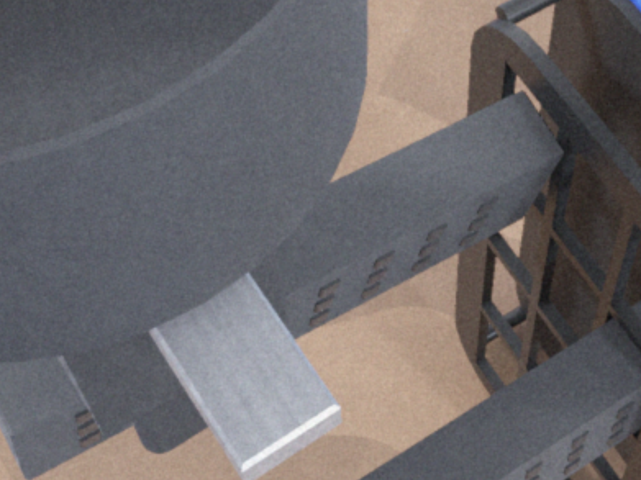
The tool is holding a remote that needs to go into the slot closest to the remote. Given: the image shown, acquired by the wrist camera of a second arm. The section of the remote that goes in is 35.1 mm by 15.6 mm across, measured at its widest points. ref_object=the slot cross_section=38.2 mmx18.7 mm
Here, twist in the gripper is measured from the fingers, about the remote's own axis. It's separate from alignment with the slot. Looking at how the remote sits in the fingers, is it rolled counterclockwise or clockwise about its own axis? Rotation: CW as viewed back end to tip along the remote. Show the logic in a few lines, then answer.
Across its tip, its midline runs from (506, 128) to (543, 183)
Square in the fingers, that would run from (505, 131) to (544, 181)
So it's rolled about 9° clockwise
So: Clockwise

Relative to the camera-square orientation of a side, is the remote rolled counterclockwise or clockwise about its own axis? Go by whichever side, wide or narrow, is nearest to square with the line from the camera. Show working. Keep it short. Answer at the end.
Across its tip, its midline runs from (506, 128) to (543, 183)
Square to the camera, that would run from (509, 125) to (540, 186)
So it's rolled about 15° counterclockwise
So: Counterclockwise

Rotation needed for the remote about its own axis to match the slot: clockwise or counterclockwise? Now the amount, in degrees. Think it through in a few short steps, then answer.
Across its tip, its midline runs from (506, 128) to (543, 183)
Matched to the slot, that would run from (505, 131) to (544, 181)
So it's rolled about 10° clockwise
So: Counterclockwise, 10°

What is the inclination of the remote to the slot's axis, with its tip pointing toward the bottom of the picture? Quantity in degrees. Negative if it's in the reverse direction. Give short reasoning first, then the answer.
Tip at (524, 156)
50 mm back along its center line: (317, 261)
If it were straight, that would be at (318, 272)
The difference has a component of 10.2 px toward the top of the picture
At about 5.08 px/mm, that's 10.2 / 5.08 = 2.0 mm
Its back end leans asin(2.0 / 50) = 2° that way, so its tip points toward the bottom of the picture
So: 2

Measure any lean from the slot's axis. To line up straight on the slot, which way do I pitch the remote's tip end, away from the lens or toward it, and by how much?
Toward the lens, 5°

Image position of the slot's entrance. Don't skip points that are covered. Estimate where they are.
(525, 142)

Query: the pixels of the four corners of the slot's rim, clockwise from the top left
(505, 60), (558, 127), (543, 217), (496, 155)

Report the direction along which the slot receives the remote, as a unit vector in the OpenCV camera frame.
[0.82, -0.45, 0.35]

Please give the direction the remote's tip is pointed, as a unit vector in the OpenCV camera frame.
[0.81, -0.39, 0.43]

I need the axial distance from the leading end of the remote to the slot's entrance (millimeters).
1.9 mm

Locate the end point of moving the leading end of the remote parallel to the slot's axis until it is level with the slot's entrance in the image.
(532, 151)
